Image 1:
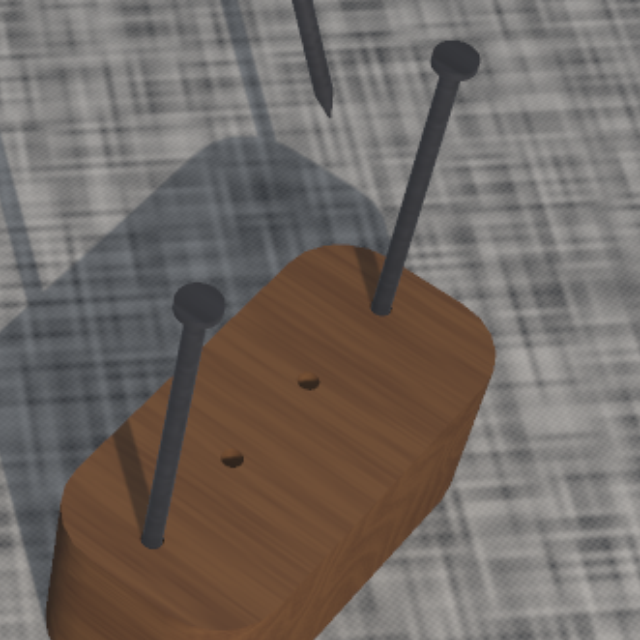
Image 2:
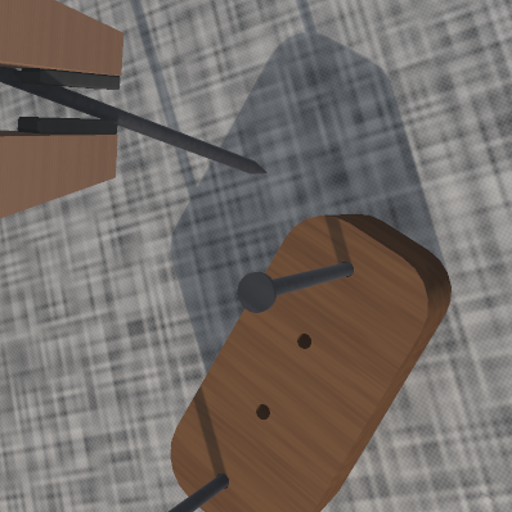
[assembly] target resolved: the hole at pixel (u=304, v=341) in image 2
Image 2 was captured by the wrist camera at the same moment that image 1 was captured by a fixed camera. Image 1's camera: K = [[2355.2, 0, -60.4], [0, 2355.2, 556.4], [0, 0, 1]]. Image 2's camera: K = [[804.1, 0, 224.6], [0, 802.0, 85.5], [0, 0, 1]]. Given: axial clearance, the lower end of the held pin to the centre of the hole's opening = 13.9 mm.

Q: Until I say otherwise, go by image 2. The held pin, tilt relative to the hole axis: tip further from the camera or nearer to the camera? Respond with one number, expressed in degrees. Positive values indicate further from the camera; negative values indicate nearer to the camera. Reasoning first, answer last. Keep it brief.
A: Tip at (265, 172)
50 mm back along its center line: (5, 74)
If it were straight, that would be at (102, 157)
The difference has a component of 111.0 px further from the camera
At about 6.87 px/mm, that's 111.0 / 6.87 = 16.2 mm
Its back end leans asin(16.2 / 50) = 19° that way, so its tip points nearer to the camera
So: -19
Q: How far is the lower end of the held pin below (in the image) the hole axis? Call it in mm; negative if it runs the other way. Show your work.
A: Tip at (265, 172), hole at (304, 341)
Gap along the axis ≈ 13.9 mm
Pushed straight in, it lands at (293, 175)
Its miss has a component of 165.4 px toward the top of the picture
Scale that way ≈ 5.61 px/mm
Offset = 165.4 / 5.61 = 29.5 mm
So: -29.5
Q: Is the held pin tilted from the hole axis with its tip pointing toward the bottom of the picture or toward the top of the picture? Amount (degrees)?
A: 17° down
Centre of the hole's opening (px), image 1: (308, 381)
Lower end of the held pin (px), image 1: (329, 117)
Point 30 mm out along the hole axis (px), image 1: (354, 211)
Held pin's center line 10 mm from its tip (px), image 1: (312, 45)
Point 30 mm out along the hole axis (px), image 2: (236, 372)
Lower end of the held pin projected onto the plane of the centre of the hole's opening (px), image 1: (310, 195)
